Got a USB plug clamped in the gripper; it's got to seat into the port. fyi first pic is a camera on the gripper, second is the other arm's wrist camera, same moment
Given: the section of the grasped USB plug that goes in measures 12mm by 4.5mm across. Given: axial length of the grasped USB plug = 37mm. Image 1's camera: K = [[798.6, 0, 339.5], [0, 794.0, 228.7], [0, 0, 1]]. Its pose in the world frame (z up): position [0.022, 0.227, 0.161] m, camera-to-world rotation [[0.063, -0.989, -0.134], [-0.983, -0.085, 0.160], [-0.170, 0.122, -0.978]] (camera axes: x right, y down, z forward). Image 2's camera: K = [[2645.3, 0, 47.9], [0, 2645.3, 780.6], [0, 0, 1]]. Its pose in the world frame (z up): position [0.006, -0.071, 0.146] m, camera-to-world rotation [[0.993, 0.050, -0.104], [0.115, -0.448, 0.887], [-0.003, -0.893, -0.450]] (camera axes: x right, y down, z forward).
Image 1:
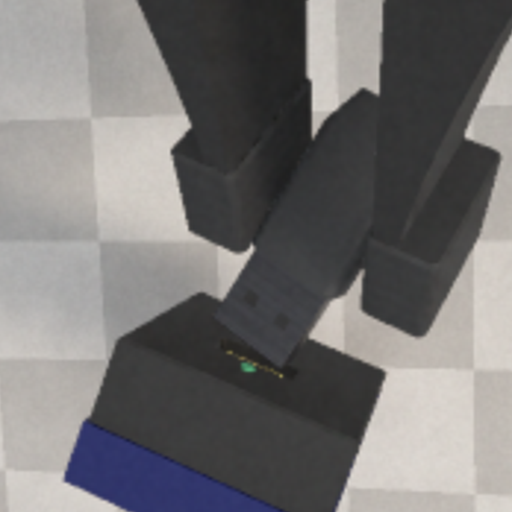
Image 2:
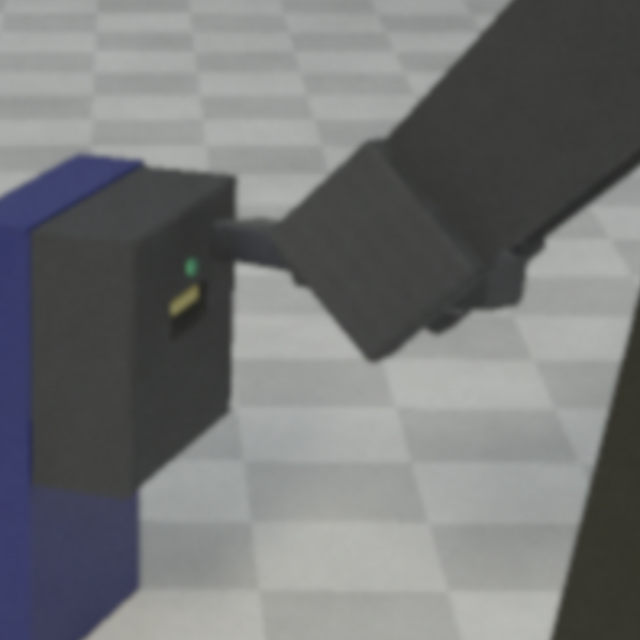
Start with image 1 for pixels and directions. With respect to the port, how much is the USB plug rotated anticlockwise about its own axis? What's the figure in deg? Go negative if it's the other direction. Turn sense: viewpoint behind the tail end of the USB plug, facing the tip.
-9
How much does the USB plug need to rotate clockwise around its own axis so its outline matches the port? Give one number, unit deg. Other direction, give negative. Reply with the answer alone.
-9
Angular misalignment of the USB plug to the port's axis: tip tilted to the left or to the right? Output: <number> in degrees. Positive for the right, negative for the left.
-11
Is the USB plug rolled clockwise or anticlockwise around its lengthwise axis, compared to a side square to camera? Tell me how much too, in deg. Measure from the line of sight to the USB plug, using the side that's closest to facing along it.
14° clockwise
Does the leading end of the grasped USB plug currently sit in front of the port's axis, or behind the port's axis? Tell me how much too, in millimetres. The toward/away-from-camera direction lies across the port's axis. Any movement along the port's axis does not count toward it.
9.8 mm in front
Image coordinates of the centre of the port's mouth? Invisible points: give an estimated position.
[257, 358]
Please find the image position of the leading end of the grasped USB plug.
[251, 340]
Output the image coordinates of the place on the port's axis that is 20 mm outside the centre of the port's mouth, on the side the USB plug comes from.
[303, 238]
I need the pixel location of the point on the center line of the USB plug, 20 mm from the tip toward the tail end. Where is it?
[327, 221]
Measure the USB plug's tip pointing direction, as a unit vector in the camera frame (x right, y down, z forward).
[-0.53, 0.83, 0.19]
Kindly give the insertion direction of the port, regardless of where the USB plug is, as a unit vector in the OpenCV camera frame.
[-0.36, 0.92, 0.18]
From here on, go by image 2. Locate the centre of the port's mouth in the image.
[189, 309]
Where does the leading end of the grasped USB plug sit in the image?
[235, 237]
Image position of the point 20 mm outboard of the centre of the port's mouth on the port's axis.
[339, 328]
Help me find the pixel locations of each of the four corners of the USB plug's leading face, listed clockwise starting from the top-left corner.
[212, 221], [261, 215], [257, 251], [208, 258]
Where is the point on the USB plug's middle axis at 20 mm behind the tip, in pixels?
[376, 262]
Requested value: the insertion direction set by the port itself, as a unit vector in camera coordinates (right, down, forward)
[-0.91, -0.18, 0.37]
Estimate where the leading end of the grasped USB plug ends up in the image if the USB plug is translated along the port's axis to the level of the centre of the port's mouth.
[191, 232]
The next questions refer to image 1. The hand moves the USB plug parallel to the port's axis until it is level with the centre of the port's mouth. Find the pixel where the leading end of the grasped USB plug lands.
[237, 378]
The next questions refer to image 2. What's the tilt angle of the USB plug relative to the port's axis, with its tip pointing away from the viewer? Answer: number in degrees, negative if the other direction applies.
11
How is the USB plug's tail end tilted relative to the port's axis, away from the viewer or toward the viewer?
Toward
